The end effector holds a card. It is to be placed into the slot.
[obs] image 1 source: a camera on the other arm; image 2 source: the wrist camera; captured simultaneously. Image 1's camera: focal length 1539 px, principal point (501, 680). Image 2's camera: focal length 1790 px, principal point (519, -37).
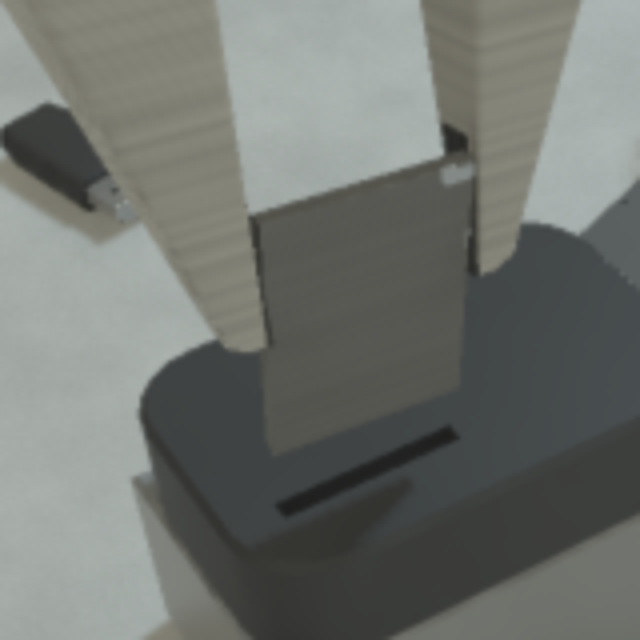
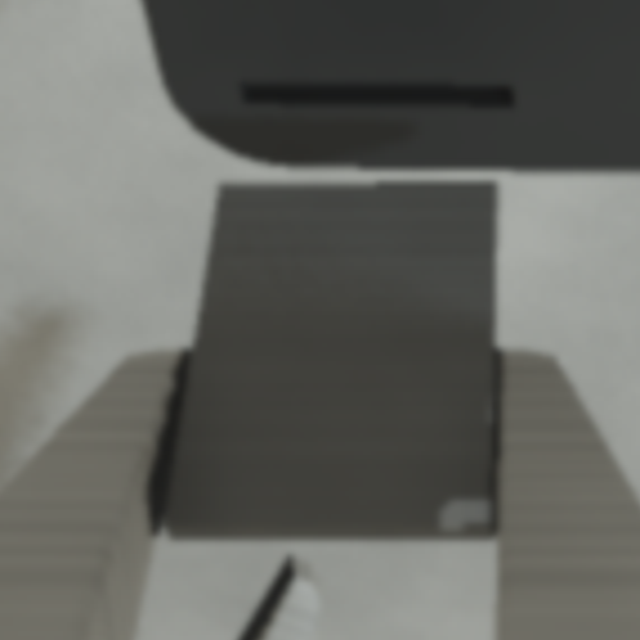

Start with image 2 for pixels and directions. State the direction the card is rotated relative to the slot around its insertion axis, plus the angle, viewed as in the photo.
clockwise, 2.2°
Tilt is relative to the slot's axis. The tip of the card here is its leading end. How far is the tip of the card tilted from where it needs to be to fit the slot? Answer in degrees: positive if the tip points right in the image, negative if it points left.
-3.4°
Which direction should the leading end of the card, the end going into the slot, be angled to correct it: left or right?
right
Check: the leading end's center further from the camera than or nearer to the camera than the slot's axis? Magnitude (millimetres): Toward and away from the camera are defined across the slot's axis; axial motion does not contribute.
1.1 mm further
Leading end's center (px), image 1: (364, 416)
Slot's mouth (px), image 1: (369, 470)
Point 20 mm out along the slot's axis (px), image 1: (357, 345)
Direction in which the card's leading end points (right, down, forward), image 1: [-0.07, 0.58, 0.81]
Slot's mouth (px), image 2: (376, 94)
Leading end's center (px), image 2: (359, 187)
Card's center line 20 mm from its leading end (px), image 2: (341, 391)
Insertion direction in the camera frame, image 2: [0.06, -0.67, 0.74]
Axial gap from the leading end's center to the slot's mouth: 10.0 mm
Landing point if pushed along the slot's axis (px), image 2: (373, 102)
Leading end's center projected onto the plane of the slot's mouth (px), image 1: (370, 477)
